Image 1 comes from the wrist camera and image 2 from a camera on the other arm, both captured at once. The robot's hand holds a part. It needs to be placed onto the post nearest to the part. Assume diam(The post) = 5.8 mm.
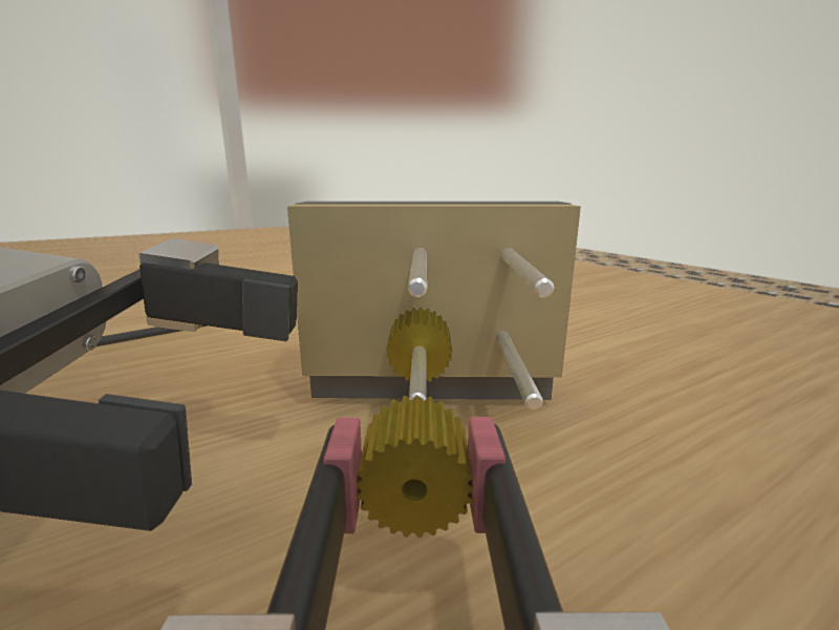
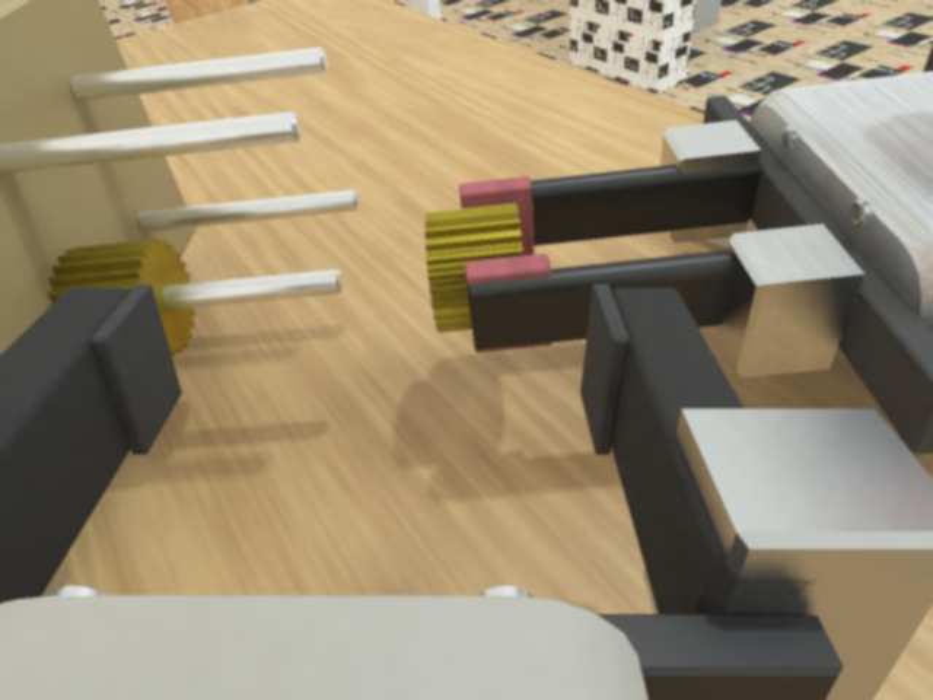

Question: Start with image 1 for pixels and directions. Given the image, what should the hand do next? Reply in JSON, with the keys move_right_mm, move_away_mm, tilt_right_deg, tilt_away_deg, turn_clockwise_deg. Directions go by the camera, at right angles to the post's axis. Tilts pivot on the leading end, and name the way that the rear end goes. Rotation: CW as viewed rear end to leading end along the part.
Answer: {"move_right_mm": 0.0, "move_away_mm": -0.1, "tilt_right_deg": 0, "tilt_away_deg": 0, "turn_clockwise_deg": 0}
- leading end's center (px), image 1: [415, 440]
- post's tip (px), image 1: [417, 401]
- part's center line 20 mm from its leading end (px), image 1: [414, 488]
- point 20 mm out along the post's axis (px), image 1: [416, 436]
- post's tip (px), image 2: [341, 281]
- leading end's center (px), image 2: [433, 273]
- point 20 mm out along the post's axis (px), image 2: [426, 273]
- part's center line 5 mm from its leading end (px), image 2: [454, 271]
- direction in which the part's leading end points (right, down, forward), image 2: [-0.99, 0.09, 0.06]
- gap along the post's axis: 21.6 mm
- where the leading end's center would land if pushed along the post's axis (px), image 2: [341, 281]
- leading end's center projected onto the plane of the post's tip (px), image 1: [417, 402]
